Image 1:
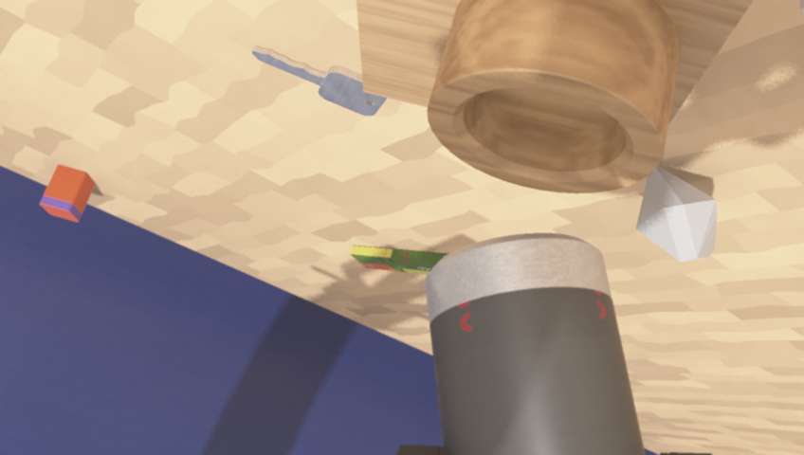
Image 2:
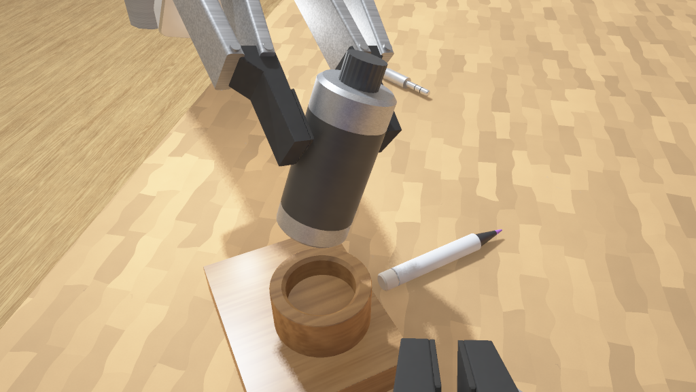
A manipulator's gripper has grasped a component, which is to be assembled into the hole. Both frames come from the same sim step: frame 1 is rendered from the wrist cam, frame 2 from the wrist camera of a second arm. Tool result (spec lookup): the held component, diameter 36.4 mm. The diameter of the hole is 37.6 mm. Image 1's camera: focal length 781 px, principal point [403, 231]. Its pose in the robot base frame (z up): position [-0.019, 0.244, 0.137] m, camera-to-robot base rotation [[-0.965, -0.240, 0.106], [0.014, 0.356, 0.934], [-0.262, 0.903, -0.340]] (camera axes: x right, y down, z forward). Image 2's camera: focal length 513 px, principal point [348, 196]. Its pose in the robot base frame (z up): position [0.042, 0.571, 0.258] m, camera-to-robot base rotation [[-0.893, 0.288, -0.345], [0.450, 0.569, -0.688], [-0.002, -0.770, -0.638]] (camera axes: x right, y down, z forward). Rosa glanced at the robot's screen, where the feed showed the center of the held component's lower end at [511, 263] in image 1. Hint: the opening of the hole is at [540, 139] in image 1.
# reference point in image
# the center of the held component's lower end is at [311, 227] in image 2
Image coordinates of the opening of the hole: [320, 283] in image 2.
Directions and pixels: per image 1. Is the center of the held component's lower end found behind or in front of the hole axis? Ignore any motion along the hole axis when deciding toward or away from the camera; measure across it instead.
In front
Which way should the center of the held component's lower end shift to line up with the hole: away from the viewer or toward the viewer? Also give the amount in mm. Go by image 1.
Away, 7.9 mm
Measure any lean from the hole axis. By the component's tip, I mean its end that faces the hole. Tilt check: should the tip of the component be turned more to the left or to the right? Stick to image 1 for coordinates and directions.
right
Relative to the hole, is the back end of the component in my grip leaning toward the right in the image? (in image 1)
Yes
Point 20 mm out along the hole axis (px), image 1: [522, 217]
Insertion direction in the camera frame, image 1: [0.26, -0.90, 0.34]
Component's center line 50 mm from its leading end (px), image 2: [340, 138]
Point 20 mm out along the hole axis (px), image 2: [319, 257]
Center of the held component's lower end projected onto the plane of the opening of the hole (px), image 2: [314, 273]
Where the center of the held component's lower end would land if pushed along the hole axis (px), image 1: [544, 122]
